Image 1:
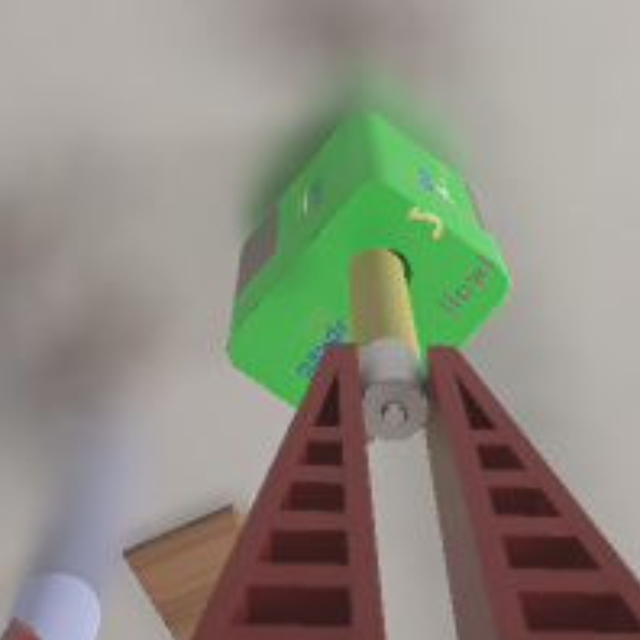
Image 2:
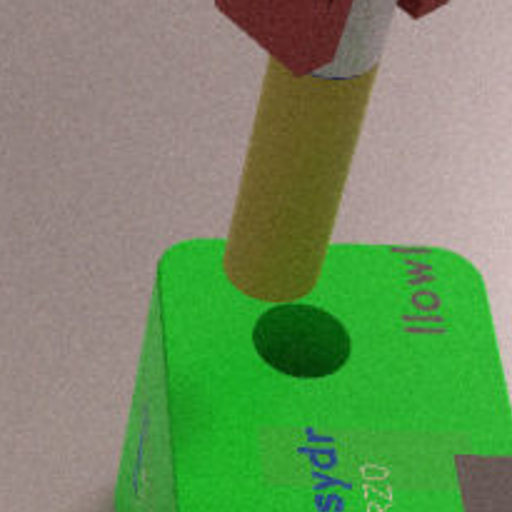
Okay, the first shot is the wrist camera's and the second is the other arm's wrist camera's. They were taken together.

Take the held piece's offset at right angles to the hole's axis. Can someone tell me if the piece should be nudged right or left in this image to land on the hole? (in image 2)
It should be nudged right.

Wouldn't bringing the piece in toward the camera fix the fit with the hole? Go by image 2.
Yes
